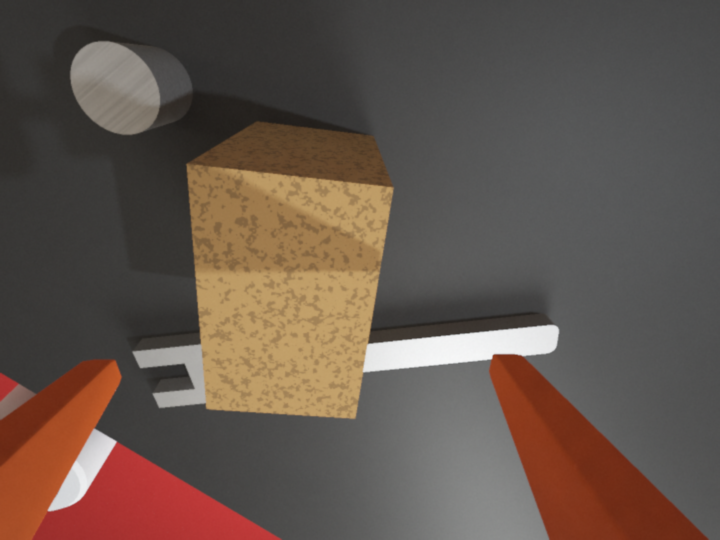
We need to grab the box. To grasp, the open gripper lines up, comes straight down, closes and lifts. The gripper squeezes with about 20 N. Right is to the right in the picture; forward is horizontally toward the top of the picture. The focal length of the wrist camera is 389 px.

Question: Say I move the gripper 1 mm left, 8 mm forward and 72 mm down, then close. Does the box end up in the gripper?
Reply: Yes.

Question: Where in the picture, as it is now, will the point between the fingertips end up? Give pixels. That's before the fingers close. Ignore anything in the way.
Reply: (320, 223)

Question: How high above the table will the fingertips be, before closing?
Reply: 64 mm

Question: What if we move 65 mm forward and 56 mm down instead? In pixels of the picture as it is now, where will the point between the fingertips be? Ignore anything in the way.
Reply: (310, 57)

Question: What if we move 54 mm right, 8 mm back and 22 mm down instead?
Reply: (496, 331)

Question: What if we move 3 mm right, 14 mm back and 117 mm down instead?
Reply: (334, 233)

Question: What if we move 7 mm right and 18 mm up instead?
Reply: (334, 428)

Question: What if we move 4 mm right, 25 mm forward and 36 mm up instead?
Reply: (301, 408)

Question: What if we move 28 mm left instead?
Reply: (185, 368)

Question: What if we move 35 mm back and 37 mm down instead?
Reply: (322, 370)

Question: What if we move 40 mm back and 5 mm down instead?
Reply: (317, 460)
